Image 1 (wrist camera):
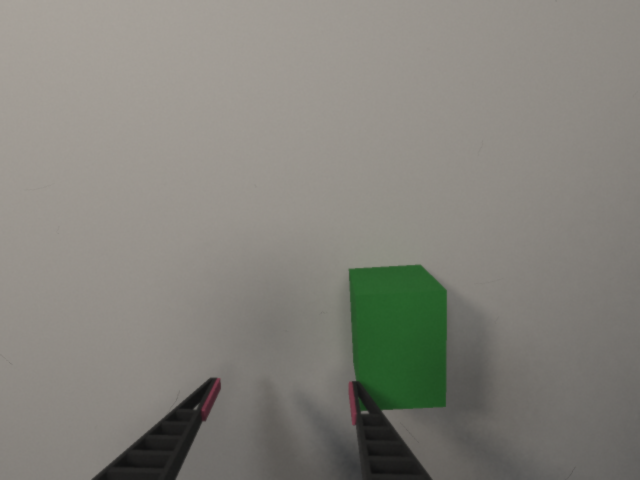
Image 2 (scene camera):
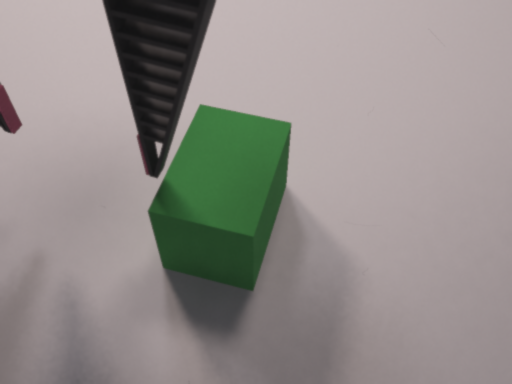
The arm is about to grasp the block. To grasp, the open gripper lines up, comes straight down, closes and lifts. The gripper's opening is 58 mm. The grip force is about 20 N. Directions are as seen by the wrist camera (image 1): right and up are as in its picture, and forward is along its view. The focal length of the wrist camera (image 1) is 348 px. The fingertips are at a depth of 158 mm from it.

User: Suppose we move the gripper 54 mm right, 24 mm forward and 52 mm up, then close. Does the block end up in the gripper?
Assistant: No.

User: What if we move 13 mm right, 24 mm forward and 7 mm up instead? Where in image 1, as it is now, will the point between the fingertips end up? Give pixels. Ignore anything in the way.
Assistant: [314, 352]

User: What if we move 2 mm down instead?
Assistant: [284, 388]

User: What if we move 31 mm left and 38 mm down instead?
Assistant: [216, 468]
